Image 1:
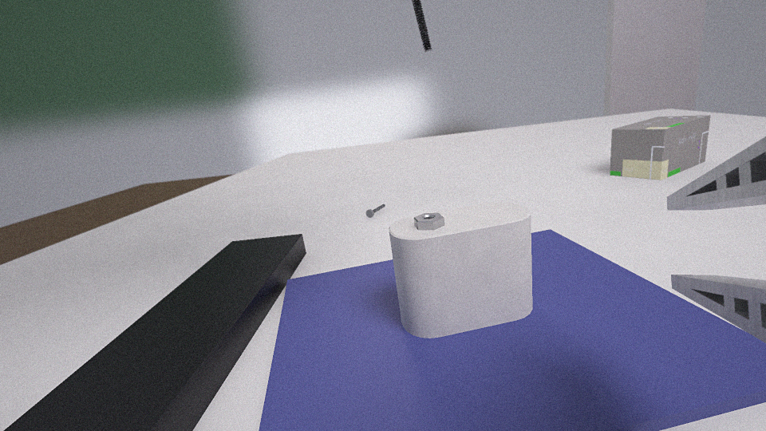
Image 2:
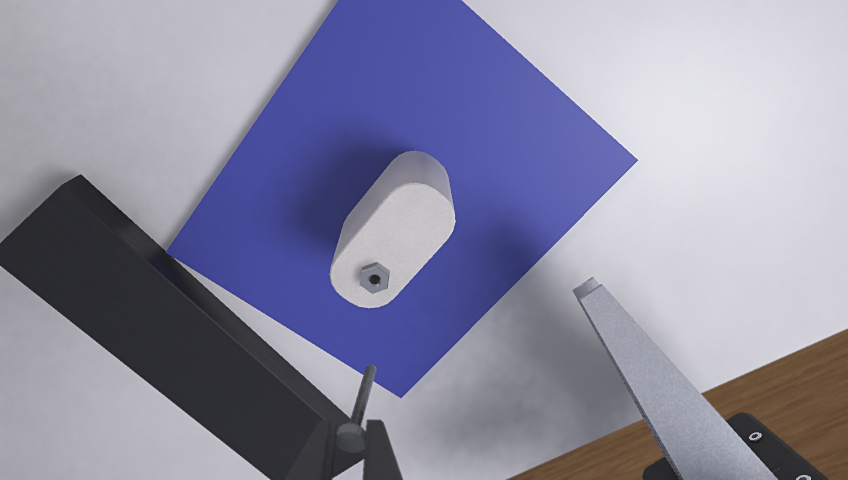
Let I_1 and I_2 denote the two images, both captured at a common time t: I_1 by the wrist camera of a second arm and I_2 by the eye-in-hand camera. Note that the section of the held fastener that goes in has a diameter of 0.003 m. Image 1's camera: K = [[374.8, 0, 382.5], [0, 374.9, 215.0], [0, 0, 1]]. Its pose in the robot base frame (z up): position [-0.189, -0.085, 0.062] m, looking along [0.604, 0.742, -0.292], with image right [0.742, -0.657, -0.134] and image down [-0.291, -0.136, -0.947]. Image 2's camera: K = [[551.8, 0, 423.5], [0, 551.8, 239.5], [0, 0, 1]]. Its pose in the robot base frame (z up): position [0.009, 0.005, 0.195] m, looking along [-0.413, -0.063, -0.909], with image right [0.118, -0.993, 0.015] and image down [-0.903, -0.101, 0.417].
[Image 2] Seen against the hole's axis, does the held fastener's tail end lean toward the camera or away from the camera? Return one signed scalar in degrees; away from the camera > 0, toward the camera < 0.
6
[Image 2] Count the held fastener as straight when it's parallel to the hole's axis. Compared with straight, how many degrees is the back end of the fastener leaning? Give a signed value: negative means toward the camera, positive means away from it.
+6°
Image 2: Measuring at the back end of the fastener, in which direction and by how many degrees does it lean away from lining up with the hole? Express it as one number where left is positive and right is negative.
+7°
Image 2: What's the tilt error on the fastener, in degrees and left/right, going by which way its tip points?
7° right
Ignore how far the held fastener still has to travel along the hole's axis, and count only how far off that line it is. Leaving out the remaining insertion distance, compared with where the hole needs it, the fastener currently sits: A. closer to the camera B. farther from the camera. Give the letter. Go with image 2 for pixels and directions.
A
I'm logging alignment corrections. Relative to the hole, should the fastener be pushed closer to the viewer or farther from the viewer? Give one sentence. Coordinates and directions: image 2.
It should be pushed farther from the viewer.
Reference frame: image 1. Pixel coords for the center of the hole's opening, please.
[428, 216]
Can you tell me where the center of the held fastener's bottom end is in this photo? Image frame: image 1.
[428, 51]
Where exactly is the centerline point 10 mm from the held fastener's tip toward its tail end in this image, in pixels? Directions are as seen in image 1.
[420, 19]
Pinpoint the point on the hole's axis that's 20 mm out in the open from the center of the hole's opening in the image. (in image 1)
[423, 165]
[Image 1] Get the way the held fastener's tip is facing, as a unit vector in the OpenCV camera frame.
[0.28, 0.92, 0.26]
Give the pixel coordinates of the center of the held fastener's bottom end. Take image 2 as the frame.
[371, 368]
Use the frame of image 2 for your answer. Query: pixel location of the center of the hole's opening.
[374, 280]
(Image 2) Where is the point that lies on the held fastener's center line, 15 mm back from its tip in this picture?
[358, 410]
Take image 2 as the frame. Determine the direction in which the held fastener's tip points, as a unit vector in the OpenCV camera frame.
[0.11, -0.49, 0.86]
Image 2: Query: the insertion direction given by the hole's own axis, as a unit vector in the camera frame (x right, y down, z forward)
[-0.02, -0.42, 0.91]
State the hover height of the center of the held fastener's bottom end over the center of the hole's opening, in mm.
58.1
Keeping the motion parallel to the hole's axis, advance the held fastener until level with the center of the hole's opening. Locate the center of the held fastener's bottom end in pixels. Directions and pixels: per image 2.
[382, 267]
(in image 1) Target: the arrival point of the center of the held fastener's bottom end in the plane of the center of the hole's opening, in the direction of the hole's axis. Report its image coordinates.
[443, 213]
